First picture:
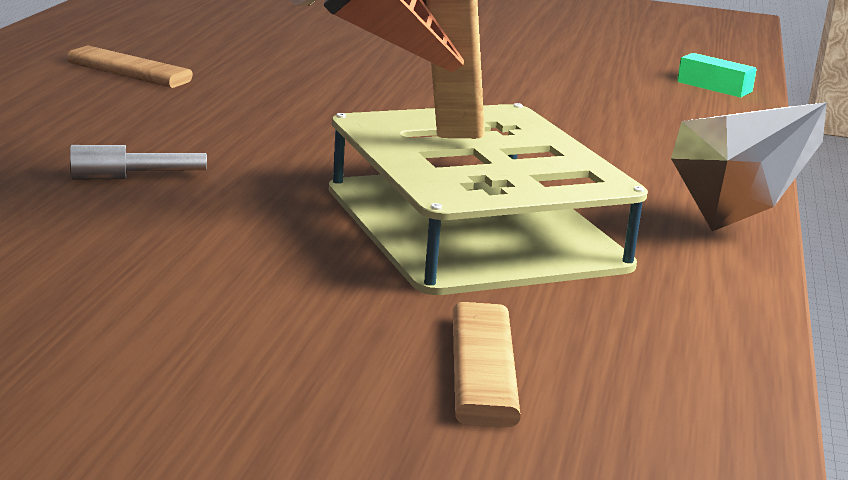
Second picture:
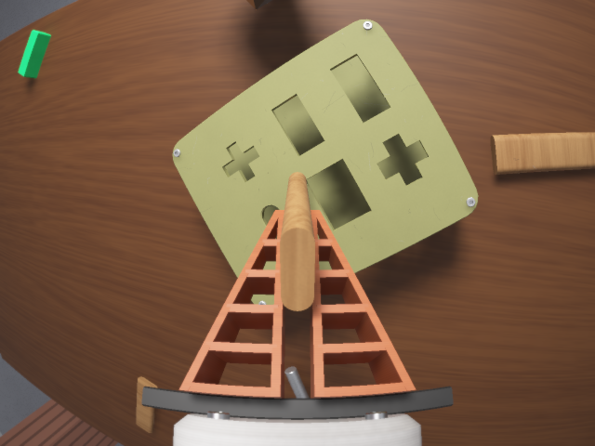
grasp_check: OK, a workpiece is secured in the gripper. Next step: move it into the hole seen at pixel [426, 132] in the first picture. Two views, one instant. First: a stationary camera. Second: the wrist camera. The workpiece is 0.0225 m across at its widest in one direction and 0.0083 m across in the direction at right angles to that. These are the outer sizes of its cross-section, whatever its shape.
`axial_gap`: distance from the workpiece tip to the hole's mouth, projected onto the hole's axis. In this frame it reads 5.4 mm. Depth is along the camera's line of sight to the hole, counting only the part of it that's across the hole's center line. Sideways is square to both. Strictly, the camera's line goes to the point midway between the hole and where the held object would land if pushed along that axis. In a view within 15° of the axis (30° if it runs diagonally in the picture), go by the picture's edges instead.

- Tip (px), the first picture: x=460, y=133
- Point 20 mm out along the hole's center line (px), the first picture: x=429, y=92
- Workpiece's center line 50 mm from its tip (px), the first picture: x=454, y=37
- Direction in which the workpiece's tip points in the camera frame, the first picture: [0.08, 0.80, 0.59]
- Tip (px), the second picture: x=297, y=195
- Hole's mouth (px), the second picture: x=278, y=228
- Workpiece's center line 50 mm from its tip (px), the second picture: x=297, y=231
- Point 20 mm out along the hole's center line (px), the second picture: x=264, y=238
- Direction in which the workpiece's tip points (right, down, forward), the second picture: [0.00, -0.31, 0.95]
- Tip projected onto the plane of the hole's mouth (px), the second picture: x=300, y=194
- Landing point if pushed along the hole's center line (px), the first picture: x=459, y=144

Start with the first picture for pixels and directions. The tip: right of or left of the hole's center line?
Right

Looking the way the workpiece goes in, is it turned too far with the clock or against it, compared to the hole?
With it

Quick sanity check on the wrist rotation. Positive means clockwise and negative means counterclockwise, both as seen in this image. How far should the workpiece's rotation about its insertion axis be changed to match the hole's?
-31°

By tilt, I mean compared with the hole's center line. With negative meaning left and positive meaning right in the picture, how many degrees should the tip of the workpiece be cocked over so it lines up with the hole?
-8°

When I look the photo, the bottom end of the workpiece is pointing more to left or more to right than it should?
right

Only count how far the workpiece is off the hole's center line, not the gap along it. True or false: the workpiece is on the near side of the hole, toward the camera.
True

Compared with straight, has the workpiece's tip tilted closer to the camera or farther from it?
Farther from the camera.
